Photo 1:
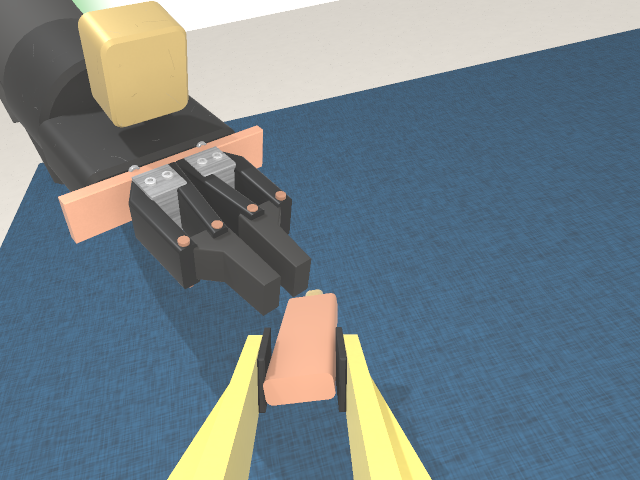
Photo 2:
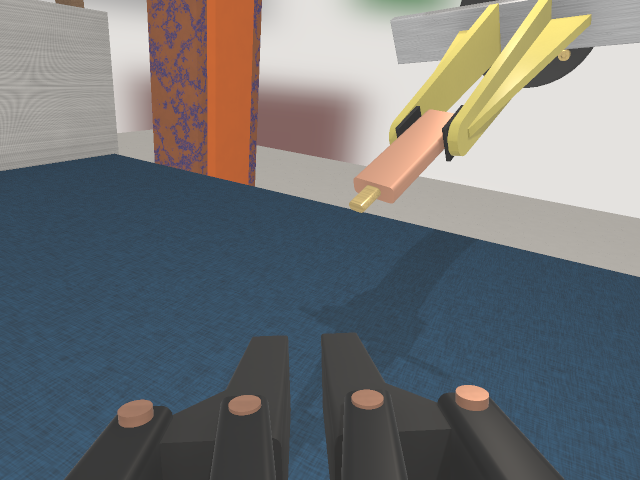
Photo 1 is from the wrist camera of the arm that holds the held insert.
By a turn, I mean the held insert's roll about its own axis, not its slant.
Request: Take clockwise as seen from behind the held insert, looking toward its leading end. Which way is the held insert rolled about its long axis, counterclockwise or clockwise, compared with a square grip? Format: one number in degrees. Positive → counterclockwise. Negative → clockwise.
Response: 9
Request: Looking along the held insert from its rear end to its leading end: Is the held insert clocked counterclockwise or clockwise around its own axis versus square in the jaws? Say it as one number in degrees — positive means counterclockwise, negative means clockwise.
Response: 9
